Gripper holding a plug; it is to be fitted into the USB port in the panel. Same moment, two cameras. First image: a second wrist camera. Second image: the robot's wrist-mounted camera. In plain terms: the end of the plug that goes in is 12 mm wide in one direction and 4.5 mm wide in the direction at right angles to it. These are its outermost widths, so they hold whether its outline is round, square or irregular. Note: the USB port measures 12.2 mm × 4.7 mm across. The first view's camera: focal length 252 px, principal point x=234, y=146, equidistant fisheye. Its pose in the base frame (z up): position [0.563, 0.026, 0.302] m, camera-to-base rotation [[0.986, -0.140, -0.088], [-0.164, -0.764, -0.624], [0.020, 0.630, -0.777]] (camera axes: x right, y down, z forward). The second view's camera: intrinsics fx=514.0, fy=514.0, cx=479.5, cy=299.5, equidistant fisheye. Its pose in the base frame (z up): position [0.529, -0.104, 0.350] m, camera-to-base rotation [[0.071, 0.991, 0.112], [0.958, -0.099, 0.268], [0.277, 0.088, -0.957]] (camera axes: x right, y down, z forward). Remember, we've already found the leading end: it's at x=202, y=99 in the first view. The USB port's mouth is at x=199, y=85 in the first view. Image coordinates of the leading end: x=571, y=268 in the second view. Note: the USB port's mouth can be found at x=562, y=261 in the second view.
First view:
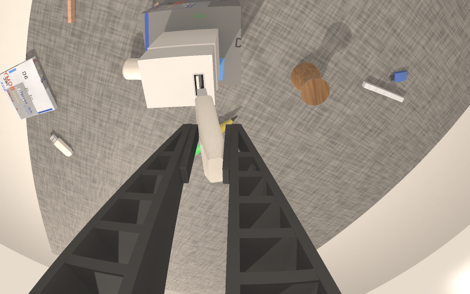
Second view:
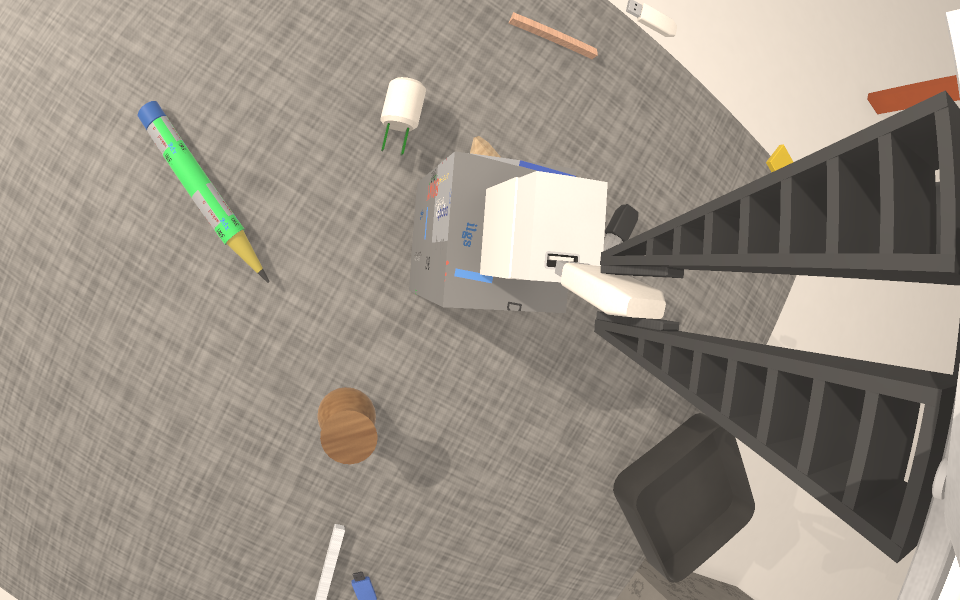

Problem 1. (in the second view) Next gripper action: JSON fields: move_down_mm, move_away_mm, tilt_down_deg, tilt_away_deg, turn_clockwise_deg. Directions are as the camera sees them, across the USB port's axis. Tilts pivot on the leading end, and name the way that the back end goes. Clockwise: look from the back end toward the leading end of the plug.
{"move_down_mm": -2.3, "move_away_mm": 2.1, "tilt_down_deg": -10, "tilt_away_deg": 2, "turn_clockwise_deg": -1}
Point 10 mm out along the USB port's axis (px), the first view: x=197, y=93
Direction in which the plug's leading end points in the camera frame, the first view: [-0.20, -0.64, 0.74]
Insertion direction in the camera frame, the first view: [-0.02, -0.63, 0.78]
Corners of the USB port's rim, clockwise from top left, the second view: x=547, y=253, x=578, y=256, x=577, y=269, x=546, y=266
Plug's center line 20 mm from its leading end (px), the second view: x=597, y=282
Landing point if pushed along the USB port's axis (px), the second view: x=556, y=267
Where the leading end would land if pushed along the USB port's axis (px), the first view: x=204, y=88

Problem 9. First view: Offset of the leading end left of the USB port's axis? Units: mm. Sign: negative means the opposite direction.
-2.8

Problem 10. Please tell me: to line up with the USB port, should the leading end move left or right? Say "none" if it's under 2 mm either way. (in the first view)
Left

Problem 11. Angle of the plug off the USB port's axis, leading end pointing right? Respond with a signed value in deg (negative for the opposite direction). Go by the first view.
-10
